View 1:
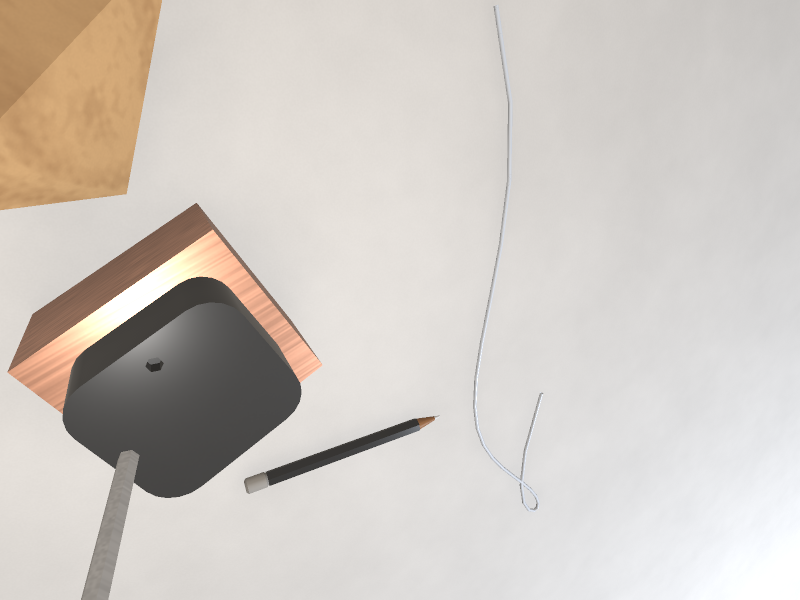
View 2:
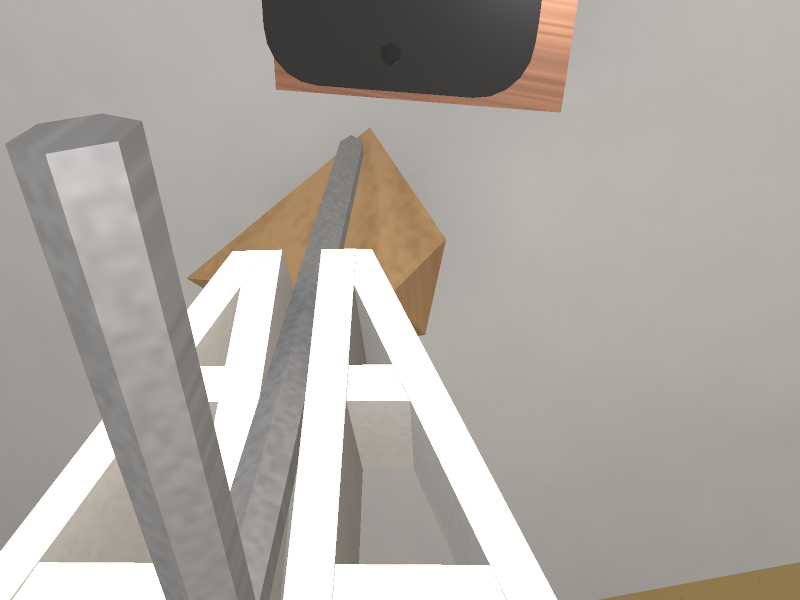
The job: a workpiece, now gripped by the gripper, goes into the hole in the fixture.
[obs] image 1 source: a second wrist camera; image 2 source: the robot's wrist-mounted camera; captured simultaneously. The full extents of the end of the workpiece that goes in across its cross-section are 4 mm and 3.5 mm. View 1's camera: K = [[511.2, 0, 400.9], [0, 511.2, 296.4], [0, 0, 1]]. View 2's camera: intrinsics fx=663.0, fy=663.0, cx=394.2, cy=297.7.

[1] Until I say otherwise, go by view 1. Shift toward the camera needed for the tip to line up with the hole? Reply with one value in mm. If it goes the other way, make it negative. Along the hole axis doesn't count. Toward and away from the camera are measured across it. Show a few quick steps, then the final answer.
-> View 1: tip at (128, 456), hole at (154, 364)
View 2: tip at (352, 147), hole at (390, 54)
Let g be the gap along the axis, d the offset away from view 1's camera, and s the offset to the right in view 1
s ≈ -6.2 mm
In view 1 it looks 17.7 mm out along the axis: 0.45 g + 0.89 d + 0.04 s = 17.7
In view 2 it looks 12.9 mm out along the axis: 0.28 g - 0.94 d + 0.18 s = 12.9
Solving: g = 43.7 mm, d = -1.9 mm
So: -1.9
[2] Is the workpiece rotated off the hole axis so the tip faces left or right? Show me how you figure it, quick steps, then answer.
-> Tip at (128, 456)
20 mm back along its center line: (109, 539)
If it were straight, that would be at (128, 527)
The difference has a component of 20.9 px left
At about 6.93 px/mm, that's 20.9 / 6.93 = 3.0 mm
Its tail end leans asin(3.0 / 20) = 9° that way, so its tip points right
So: right
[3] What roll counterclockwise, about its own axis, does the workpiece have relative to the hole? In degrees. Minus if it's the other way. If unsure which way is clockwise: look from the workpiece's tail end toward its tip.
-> 3
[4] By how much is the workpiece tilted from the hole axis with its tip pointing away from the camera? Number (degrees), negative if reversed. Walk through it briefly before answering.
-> Tip at (128, 456)
20 mm back along its center line: (109, 539)
If it were straight, that would be at (128, 527)
The difference has a component of 8.9 px away from the camera
At about 4.72 px/mm, that's 8.9 / 4.72 = 1.9 mm
Its tail end leans asin(1.9 / 20) = 5° that way, so its tip points toward the camera
So: -5
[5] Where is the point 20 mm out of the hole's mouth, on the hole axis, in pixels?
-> (157, 400)
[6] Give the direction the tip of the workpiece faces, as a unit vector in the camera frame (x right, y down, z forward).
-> [-0.29, -0.43, 0.86]
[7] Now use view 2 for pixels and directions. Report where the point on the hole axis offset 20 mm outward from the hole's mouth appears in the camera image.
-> (366, 75)
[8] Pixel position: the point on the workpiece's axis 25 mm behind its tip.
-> (333, 217)
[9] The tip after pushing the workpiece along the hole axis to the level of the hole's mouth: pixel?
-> (407, 82)
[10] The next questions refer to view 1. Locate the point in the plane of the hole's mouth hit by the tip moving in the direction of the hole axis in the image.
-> (129, 360)
